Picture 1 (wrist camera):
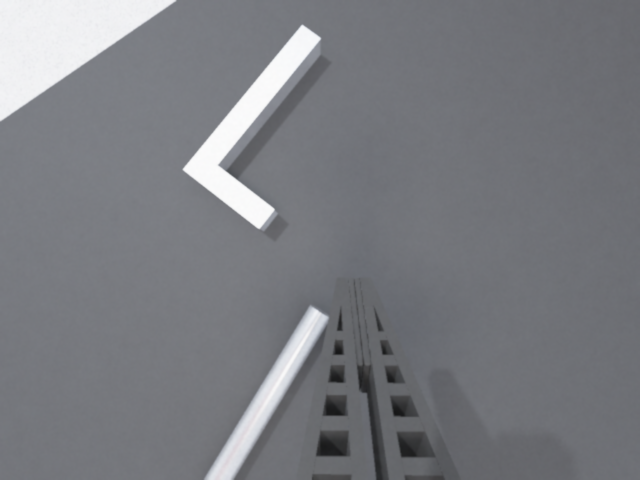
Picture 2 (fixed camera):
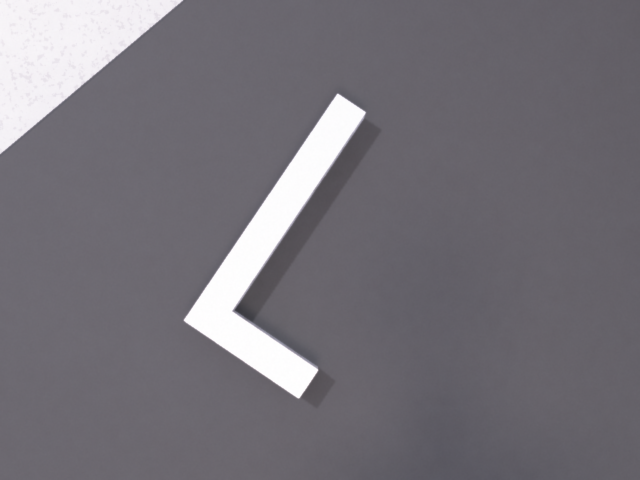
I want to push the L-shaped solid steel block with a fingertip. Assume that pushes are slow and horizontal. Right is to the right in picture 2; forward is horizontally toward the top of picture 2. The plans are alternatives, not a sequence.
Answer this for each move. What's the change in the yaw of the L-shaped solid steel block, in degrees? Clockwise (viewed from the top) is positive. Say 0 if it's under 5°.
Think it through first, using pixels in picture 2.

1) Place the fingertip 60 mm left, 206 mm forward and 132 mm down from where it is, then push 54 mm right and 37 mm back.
Center of mass: (273, 254)
Path: (298, 73) to (398, 140)
Looking along the push, its line passes 89 mm left of the center of mass.
Pushing on the left turns it clockwise.
Answer: 29

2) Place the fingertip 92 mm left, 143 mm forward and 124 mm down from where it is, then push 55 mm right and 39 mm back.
Center of mass: (273, 254)
Path: (236, 188) to (340, 262)
Looking along the push, its line passes 17 mm left of the center of mass.
Pushing on the left turns it clockwise.
Answer: 42

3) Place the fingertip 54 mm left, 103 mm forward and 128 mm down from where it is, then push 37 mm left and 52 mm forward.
Center of mass: (273, 254)
Path: (308, 263) to (239, 165)
Looking along the push, its line passes 13 mm right of the center of mass.
Pushing on the right turns it counterclockwise.
Answer: -24

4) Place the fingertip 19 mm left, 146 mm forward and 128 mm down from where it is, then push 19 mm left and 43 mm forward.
Center of mass: (273, 254)
Path: (375, 182) to (340, 103)
Looking along the push, its line passes 65 mm right of the center of mass.
Pushing on the right turns it counterclockwise.
Answer: -10

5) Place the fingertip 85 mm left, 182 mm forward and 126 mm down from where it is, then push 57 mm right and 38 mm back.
Center of mass: (273, 254)
Path: (250, 116) to (357, 188)
Looking along the push, its line passes 54 mm left of the center of mass.
Pushing on the left turns it clockwise.
Answer: 31
